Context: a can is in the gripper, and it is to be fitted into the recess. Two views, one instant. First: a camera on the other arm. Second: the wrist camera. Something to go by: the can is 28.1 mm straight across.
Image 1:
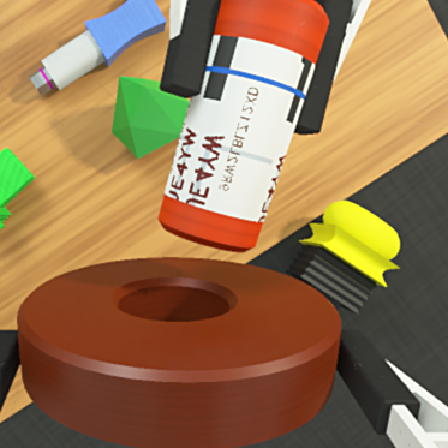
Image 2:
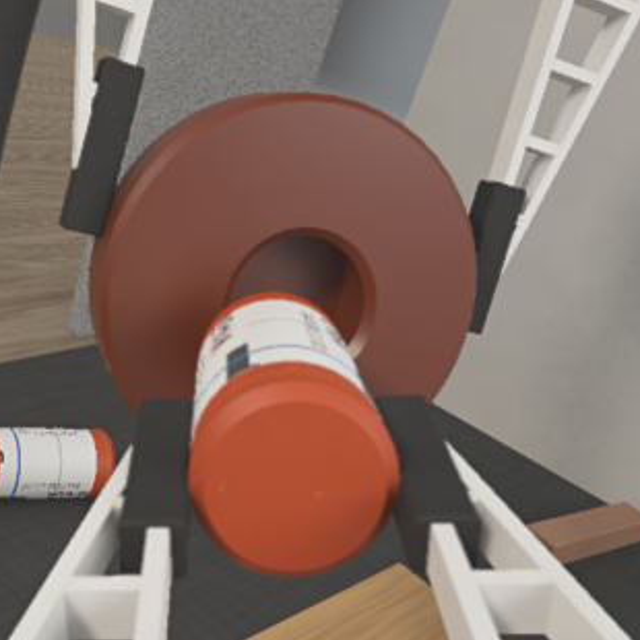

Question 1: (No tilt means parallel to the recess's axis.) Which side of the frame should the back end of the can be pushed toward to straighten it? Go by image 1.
Left
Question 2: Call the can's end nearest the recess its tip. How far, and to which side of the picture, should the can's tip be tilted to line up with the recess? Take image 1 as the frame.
15° to the right
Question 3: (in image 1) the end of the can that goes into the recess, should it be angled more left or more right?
right
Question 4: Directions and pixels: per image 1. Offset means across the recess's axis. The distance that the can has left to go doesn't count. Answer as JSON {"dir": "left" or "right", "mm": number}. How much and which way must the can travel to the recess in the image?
{"dir": "left", "mm": 8}
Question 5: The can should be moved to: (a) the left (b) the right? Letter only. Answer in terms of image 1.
a
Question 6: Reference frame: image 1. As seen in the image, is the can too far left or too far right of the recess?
Too far right
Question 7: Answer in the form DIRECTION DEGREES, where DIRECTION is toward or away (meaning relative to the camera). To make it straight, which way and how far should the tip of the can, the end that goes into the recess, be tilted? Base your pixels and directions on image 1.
away 5
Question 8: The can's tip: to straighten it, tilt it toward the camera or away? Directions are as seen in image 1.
Away, by 5°.
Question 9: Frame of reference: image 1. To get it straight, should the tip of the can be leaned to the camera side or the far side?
Lean it 5° to the far side.
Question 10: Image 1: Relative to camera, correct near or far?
Near
